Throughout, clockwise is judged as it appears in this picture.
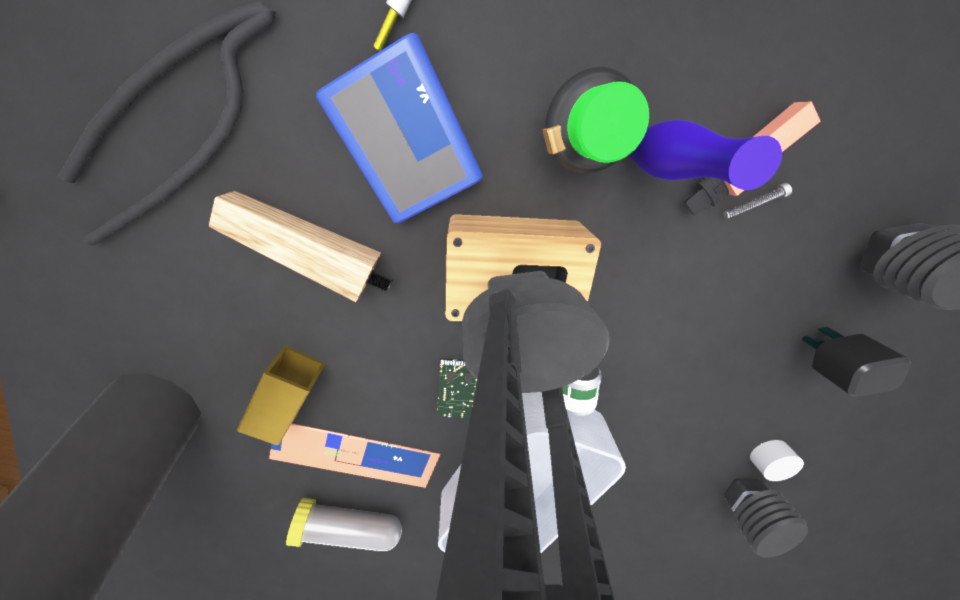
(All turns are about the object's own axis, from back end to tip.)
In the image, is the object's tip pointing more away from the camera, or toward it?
Away

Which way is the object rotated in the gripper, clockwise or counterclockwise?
Clockwise
